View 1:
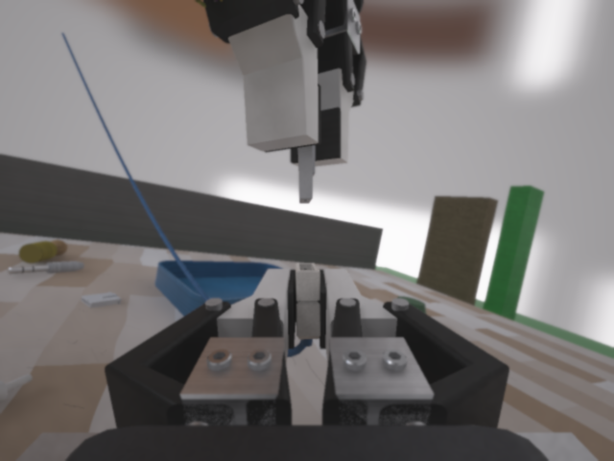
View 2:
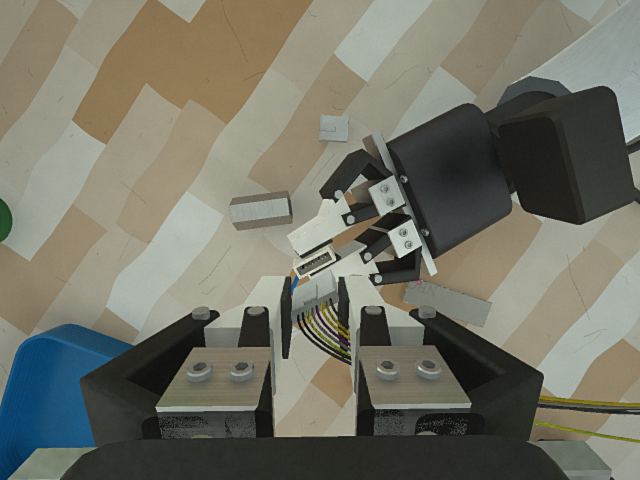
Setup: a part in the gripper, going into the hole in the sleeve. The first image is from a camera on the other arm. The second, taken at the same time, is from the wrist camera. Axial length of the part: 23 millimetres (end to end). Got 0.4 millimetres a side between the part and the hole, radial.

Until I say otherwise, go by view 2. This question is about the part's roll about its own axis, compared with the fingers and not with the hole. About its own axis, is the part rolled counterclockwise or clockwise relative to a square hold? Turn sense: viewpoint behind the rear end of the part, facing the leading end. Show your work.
Across its leading end, its midline runs from x=296, y=292 to x=332, y=273
Square in the fingers, that would run from x=293, y=283 to x=335, y=282
So it's rolled about 29° counterclockwise
Final answer: counterclockwise
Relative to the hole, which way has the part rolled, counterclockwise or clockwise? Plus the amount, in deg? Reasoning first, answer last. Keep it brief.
Across its leading end, its midline runs from x=296, y=292 to x=332, y=273
Matched to the hole, that would run from x=296, y=292 to x=332, y=273
So it's rolled about 0°
Final answer: 0°
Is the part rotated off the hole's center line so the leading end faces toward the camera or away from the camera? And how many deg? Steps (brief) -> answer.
If it were straight, the part would be seen about 24° from end-on
It's seen about 24° from end-on
Its rear end leans 24 - 24 = 0°
Final answer: 0°
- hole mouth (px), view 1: x=306, y=266
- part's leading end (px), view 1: x=305, y=201
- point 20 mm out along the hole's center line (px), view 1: x=305, y=214
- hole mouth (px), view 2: x=314, y=263
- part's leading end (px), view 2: x=314, y=283
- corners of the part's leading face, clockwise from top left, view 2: x=293, y=288, x=330, y=269, x=335, y=277, x=298, y=296
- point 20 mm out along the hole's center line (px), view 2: x=314, y=278
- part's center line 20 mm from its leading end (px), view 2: x=314, y=303
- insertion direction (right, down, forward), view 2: [-0.02, -0.27, 0.96]
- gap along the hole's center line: 24.8 mm
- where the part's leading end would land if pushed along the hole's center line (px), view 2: x=314, y=264
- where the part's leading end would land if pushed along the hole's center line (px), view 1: x=306, y=266
